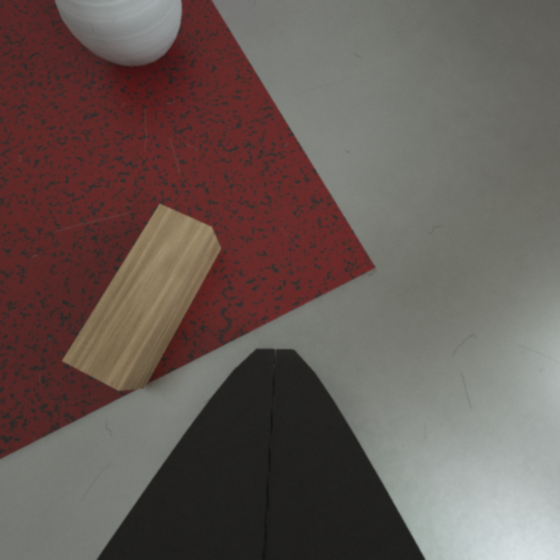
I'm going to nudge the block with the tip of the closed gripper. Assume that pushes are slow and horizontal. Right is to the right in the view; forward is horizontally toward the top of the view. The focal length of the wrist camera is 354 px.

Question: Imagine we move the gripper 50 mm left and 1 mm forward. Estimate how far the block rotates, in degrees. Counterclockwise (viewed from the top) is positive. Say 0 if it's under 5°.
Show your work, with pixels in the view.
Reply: The push goes from (275, 357) to (126, 355).
In the view, it goes mostly left.
The center of mass is at (151, 297).
The push's line passes below the center of mass.
Pushing left, below the center of mass, turns it clockwise.
Answer: -26

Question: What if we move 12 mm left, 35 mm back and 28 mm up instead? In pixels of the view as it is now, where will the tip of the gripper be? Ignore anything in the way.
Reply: (221, 504)

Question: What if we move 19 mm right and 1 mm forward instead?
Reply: (331, 353)
